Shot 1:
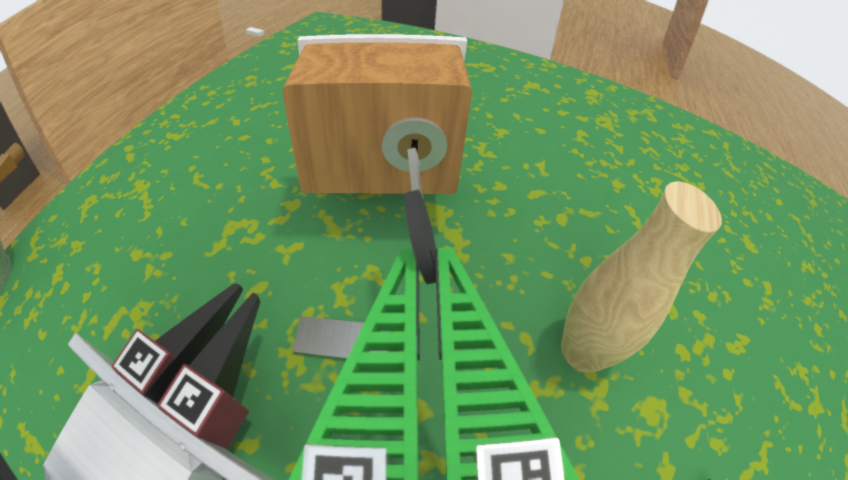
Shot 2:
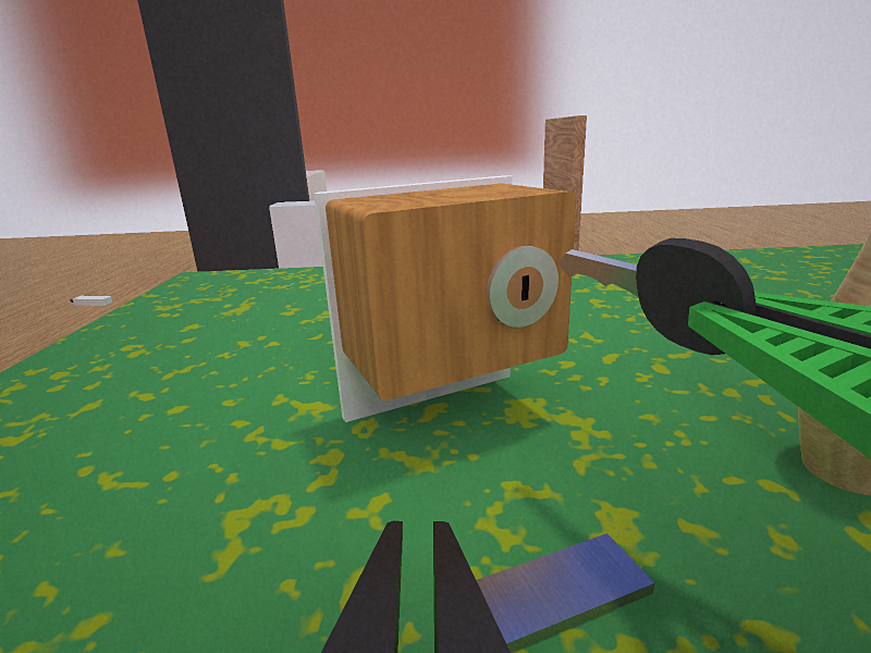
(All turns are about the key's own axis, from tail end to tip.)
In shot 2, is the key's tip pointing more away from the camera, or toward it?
away

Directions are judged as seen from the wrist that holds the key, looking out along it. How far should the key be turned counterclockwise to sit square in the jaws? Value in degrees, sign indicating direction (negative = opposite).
-12

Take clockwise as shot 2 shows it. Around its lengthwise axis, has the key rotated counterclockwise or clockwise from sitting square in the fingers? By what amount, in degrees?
counterclockwise, 12°
